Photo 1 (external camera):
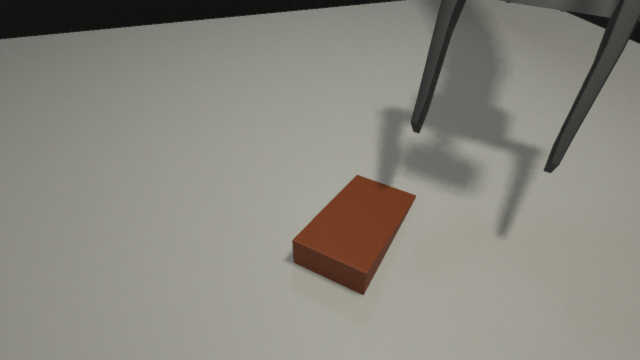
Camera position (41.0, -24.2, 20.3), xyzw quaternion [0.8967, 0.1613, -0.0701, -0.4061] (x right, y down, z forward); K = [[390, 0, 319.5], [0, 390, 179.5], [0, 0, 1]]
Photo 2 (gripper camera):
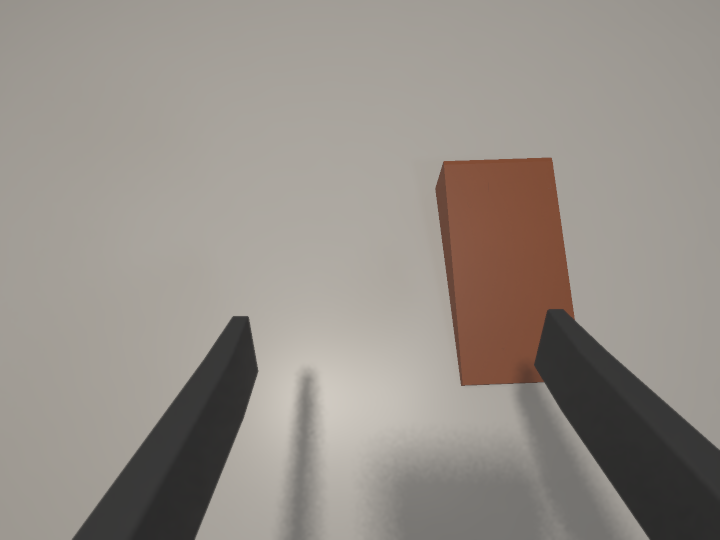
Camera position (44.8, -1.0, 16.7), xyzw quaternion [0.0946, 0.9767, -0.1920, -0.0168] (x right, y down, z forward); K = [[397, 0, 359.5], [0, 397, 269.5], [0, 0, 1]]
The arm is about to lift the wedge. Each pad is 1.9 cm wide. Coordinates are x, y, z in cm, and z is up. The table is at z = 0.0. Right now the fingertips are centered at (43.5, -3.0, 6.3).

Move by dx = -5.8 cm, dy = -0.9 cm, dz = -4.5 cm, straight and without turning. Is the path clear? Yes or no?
Yes

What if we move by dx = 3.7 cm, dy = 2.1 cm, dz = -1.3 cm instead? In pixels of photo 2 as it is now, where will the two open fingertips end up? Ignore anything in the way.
(137, 456) and (418, 449)

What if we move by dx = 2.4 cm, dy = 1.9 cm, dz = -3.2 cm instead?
(209, 437) and (448, 431)

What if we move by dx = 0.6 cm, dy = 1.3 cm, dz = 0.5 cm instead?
(228, 400) and (545, 393)

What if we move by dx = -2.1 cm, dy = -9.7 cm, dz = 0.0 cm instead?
(288, 69) and (499, 65)

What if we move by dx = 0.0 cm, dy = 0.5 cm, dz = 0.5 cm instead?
(250, 360) and (556, 354)

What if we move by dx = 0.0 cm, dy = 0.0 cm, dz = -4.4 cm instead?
(283, 369) and (490, 364)

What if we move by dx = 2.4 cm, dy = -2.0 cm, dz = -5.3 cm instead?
(221, 335) and (410, 331)

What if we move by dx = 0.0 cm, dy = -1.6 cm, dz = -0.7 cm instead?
(255, 297) and (510, 292)
